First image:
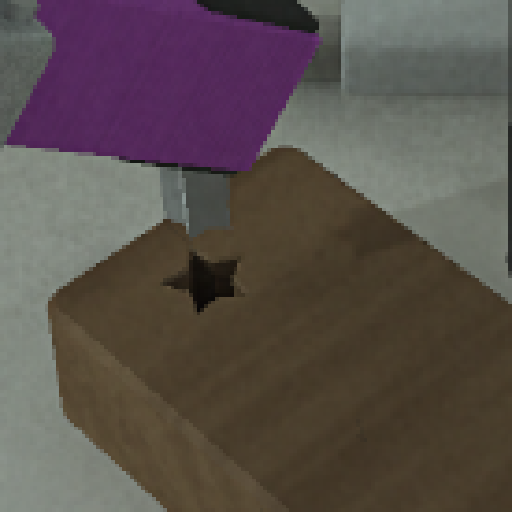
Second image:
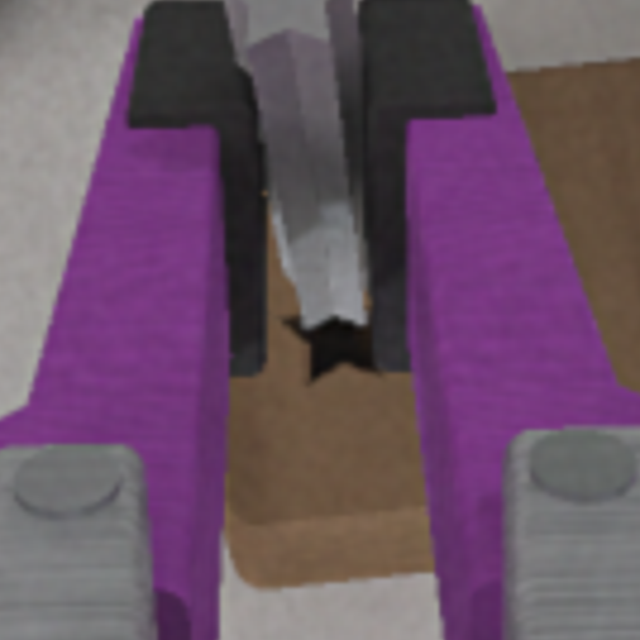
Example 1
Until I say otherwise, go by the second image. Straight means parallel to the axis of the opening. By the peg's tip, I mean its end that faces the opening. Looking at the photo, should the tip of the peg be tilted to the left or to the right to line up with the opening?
To the left.
